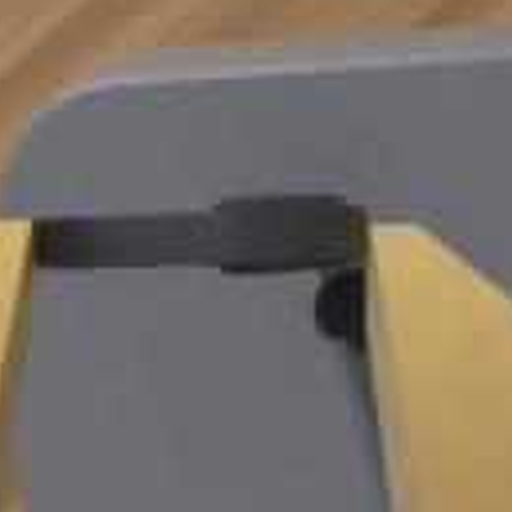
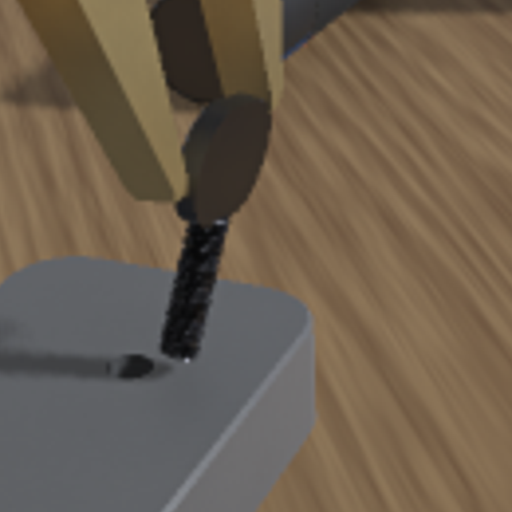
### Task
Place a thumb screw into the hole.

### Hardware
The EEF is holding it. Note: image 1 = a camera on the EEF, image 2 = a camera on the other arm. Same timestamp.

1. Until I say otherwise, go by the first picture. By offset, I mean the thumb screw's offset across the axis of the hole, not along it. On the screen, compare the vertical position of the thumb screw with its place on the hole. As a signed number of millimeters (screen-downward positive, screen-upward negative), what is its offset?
-4.7 mm
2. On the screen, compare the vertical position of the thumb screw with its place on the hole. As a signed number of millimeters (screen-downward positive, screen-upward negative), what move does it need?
+4.7 mm
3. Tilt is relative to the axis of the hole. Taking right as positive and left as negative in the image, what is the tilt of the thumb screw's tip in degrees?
16°
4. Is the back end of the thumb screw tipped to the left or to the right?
left
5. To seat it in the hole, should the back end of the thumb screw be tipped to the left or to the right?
right
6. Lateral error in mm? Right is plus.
-1.4 mm
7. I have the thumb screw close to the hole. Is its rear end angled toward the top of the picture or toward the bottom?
Top
